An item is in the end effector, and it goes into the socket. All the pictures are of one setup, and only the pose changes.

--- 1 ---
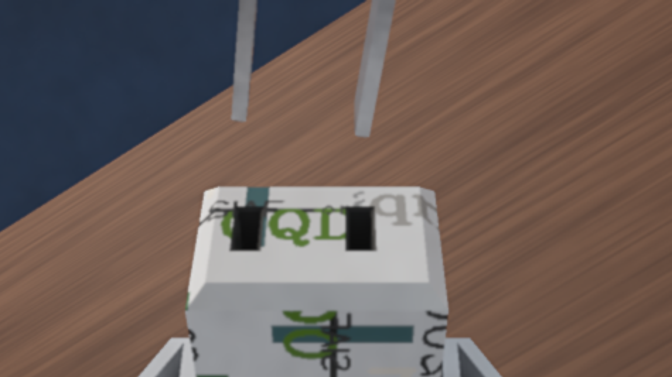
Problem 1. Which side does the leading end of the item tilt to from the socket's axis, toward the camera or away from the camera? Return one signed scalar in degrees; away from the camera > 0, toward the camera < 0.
1

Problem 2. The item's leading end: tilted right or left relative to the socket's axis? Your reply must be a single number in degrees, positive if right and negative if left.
-8

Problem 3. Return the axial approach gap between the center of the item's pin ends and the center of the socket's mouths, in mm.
12.6

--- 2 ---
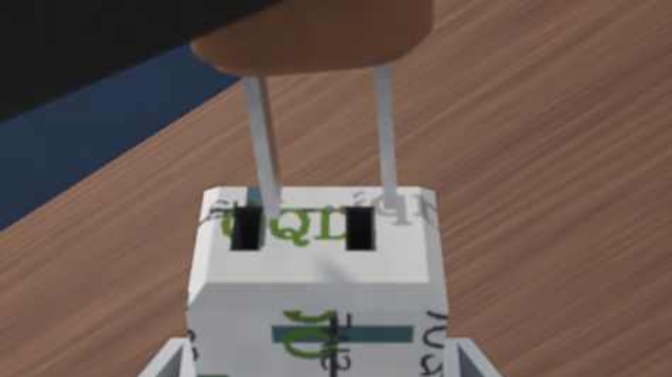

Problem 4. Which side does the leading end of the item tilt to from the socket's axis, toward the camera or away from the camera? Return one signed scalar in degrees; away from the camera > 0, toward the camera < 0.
-4

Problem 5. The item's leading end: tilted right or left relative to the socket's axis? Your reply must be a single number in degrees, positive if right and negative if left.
5

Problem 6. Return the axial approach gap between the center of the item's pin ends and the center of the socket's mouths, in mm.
3.8

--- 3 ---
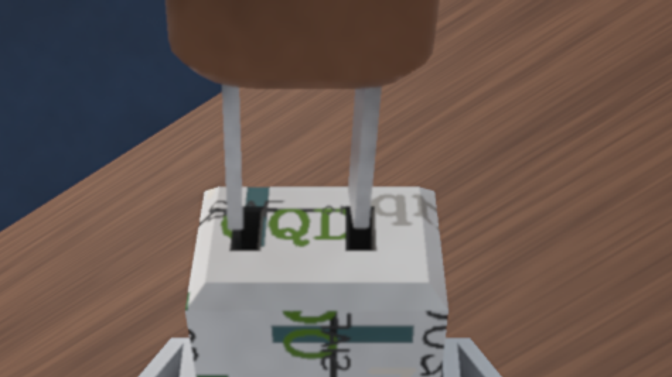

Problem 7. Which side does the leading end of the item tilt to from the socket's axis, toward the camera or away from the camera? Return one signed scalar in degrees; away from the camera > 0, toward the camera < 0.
0

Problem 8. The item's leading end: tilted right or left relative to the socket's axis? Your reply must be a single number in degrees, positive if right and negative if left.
-3

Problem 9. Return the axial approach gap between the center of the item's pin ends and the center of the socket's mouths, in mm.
6.5

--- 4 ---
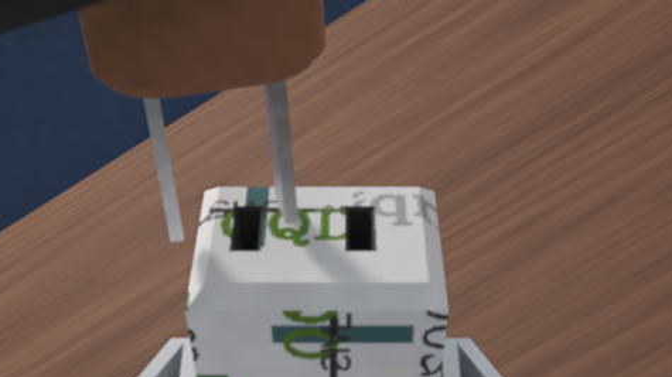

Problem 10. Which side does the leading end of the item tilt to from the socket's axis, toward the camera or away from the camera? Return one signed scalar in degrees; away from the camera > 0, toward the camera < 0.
-7

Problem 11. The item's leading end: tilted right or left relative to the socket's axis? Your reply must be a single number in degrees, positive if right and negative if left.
2

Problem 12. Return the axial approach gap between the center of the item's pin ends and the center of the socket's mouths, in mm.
0.6

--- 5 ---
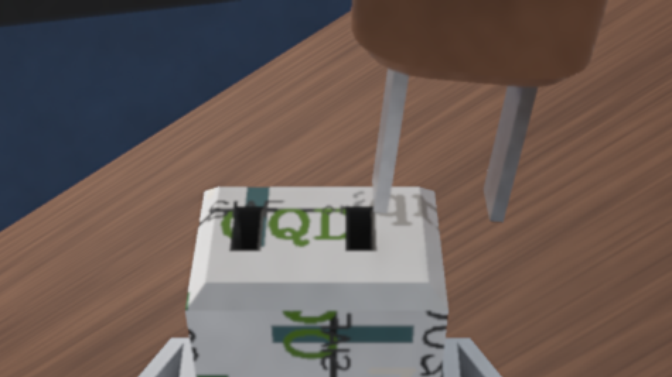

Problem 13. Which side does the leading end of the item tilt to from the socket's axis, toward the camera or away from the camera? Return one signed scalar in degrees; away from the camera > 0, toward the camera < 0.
-3

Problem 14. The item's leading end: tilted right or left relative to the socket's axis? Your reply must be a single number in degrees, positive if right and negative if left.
-5

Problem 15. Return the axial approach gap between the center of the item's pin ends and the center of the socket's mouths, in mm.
2.7

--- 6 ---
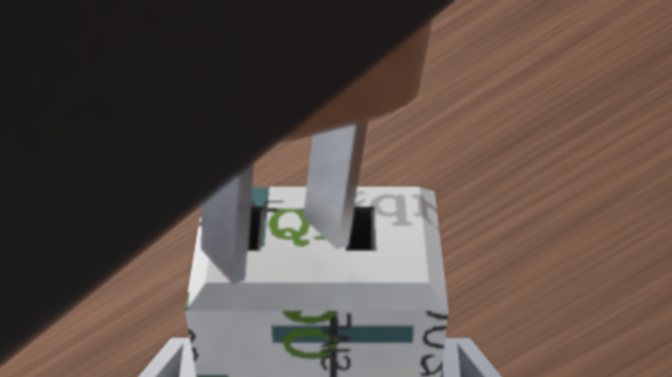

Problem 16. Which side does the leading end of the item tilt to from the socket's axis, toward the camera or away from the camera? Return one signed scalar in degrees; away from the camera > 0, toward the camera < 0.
-2

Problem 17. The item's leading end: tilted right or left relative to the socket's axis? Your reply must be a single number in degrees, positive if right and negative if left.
-7

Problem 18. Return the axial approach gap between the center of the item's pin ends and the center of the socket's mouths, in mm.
3.4

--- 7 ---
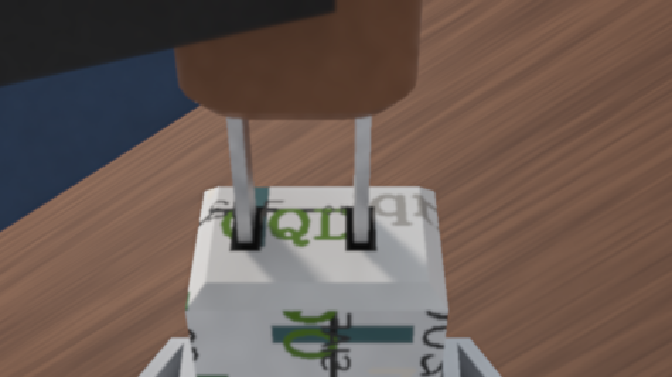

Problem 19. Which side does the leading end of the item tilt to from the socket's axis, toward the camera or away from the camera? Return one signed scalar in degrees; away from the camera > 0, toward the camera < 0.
0

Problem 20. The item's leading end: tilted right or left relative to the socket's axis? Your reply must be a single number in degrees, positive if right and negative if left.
0

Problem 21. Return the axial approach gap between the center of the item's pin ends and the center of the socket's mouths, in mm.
0.2

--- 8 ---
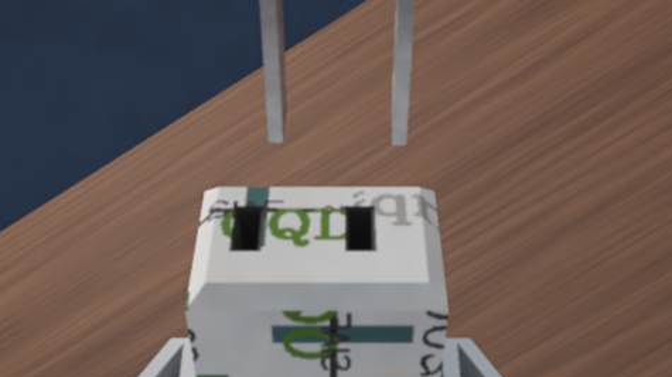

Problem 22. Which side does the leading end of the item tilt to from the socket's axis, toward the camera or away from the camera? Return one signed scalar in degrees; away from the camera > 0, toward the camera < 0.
0

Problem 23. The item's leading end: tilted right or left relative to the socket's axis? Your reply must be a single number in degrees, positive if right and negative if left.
0

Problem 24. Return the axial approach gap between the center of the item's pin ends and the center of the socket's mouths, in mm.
11.2
